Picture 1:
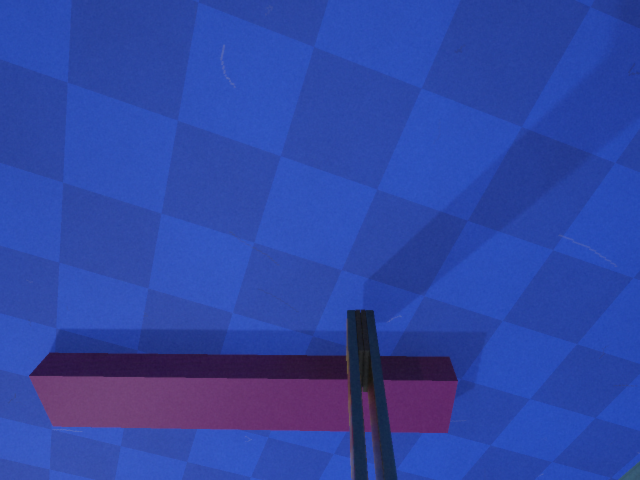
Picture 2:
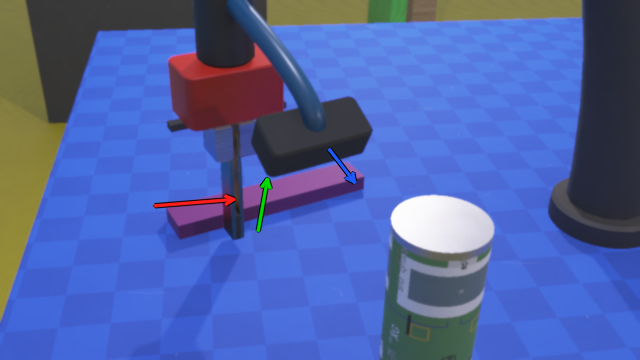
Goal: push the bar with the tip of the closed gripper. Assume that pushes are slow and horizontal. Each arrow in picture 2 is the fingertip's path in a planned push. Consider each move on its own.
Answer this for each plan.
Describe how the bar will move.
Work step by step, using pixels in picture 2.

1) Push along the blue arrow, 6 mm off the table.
Center of mass: (269, 197)
Path: (329, 149) to (354, 181)
Looking along the push, its line passes 82 mm left of the center of mass.
Pushing on the left turns it clockwise.
Answer: It slides, and turns clockwise by about 15° (seen from above).

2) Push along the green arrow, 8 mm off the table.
Center of mass: (269, 197)
Path: (258, 230) to (267, 179)
Looking along the push, its line passes 5 mm left of the center of mass.
Pushing on the left turns it clockwise.
Answer: It slides, and turns clockwise by about 20° (seen from above).
